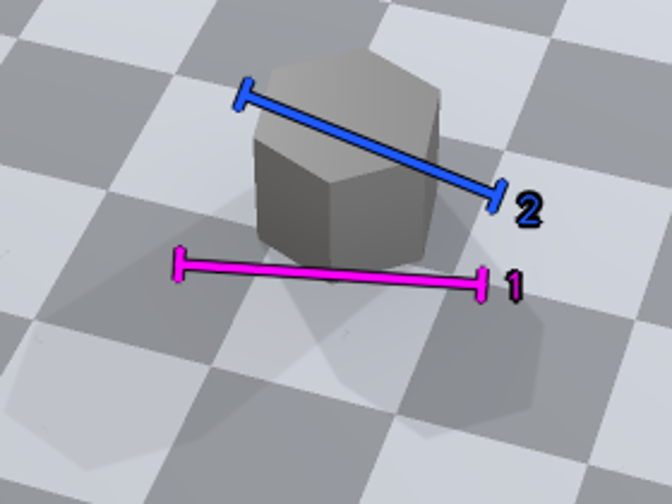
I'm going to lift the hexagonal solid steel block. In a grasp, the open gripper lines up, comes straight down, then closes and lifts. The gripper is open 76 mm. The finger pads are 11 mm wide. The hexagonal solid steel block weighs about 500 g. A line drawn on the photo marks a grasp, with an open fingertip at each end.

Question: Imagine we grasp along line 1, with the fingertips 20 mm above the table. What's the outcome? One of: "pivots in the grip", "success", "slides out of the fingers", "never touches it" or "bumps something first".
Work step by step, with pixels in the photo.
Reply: Open fingertips: (179, 264) and (481, 284)
Way in: clear.
Between the pads: nothing. They close 9 mm to the side of it.
Answer: never touches it
